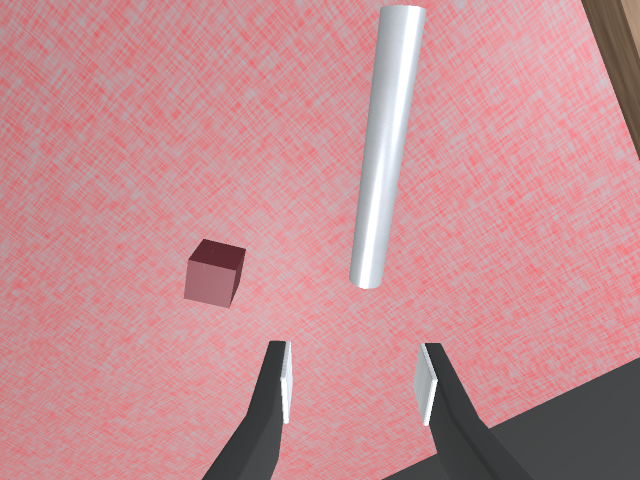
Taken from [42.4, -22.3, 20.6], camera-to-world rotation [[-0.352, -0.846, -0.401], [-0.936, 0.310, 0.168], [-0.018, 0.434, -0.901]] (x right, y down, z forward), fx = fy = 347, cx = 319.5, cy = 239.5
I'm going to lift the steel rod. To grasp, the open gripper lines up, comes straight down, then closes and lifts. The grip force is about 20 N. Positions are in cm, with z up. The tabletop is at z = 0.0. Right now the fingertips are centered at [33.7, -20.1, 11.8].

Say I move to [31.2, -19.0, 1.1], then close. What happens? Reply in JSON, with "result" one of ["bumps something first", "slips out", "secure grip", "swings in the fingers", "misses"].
{"result": "bumps something first"}

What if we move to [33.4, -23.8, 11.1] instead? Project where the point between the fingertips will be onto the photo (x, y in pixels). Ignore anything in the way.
[458, 326]

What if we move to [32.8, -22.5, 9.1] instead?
[413, 313]

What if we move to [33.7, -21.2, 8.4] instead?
[372, 296]

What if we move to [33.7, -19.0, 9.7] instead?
[325, 330]
